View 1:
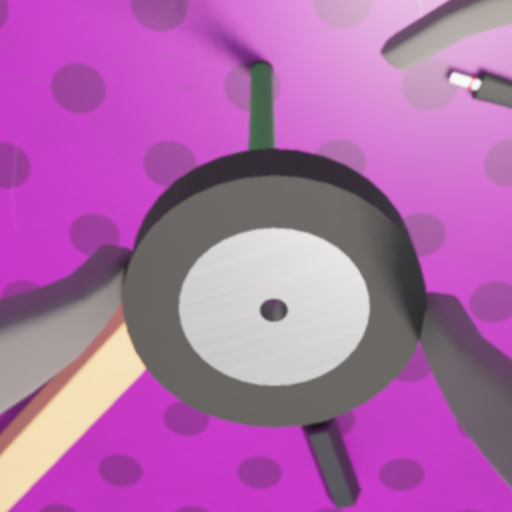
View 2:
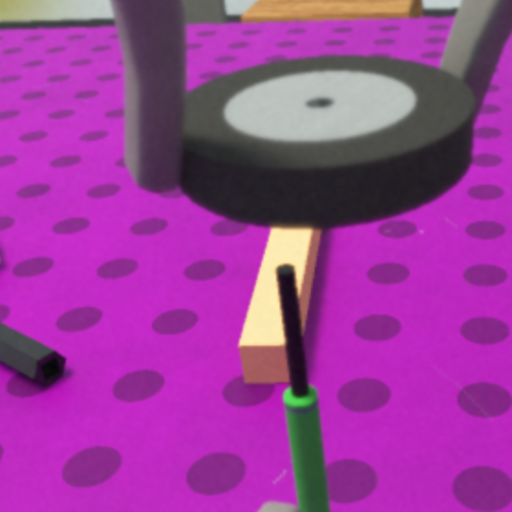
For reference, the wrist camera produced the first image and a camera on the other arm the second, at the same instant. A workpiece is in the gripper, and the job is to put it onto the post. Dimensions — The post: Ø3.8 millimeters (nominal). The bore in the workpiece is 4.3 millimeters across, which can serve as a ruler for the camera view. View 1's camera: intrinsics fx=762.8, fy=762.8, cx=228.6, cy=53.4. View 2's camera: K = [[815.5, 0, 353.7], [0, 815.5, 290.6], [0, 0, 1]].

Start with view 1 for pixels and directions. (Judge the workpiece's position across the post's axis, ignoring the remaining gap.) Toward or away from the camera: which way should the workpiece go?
Away from the camera
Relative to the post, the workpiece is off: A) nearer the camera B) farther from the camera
A
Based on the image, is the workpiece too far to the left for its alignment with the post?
No
